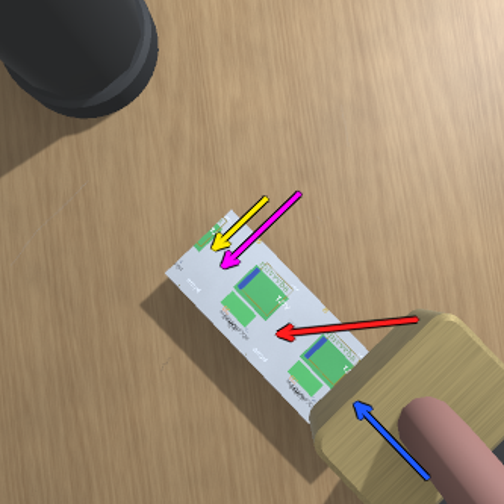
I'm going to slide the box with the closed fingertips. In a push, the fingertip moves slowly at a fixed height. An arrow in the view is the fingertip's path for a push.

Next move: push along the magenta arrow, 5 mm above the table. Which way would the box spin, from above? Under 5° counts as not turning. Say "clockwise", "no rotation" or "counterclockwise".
counterclockwise
